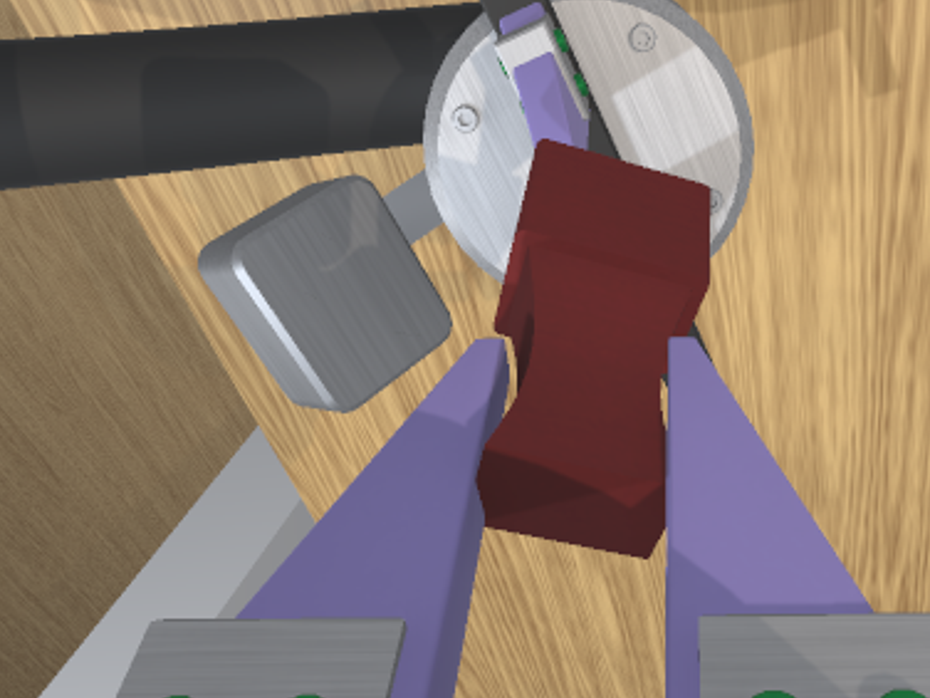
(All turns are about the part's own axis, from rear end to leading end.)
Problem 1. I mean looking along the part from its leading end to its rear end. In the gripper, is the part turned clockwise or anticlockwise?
anticlockwise
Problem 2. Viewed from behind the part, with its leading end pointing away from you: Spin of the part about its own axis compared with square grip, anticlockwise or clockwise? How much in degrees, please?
clockwise, 18.0°
